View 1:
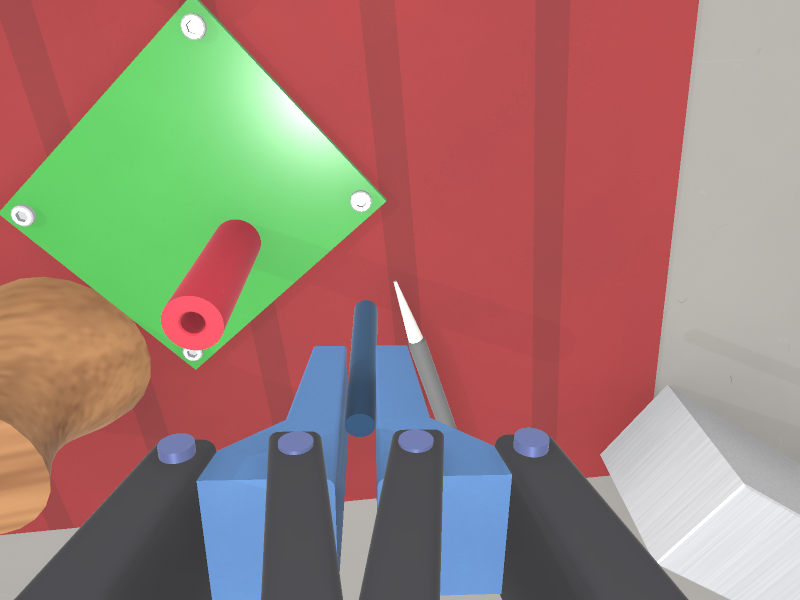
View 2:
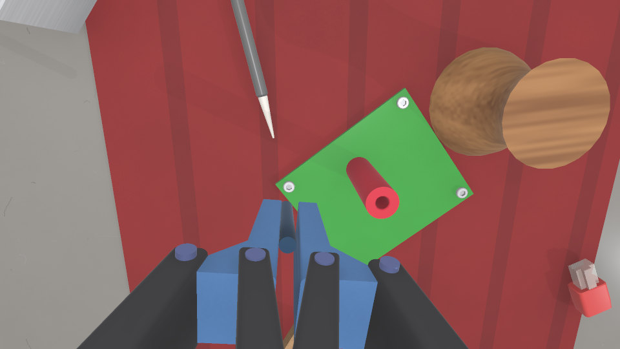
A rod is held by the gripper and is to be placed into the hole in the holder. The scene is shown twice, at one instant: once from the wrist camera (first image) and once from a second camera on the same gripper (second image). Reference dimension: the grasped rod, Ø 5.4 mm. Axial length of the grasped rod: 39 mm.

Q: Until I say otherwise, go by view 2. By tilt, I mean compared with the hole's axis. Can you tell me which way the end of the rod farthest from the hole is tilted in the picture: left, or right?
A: Right
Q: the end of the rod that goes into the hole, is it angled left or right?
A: left
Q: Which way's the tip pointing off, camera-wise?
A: Away from the camera.
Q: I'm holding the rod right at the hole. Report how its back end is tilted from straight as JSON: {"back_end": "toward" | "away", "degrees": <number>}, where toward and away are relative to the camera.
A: {"back_end": "toward", "degrees": 3}
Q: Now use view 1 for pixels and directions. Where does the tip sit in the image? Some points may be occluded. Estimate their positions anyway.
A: (365, 310)
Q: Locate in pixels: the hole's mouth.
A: (192, 323)
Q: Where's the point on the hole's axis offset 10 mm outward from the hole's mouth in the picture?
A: (180, 345)
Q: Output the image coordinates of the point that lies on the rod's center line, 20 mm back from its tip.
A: (363, 362)
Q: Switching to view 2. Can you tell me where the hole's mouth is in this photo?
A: (382, 203)
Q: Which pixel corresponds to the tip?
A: (285, 207)
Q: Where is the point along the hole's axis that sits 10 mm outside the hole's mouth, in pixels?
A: (388, 212)
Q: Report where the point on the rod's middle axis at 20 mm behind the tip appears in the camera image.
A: (286, 224)
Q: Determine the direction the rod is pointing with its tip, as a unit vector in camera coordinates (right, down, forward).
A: [-0.08, -0.21, 0.98]
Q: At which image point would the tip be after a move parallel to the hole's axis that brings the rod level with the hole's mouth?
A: (285, 205)
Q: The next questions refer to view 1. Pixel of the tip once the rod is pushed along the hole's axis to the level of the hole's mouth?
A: (366, 306)
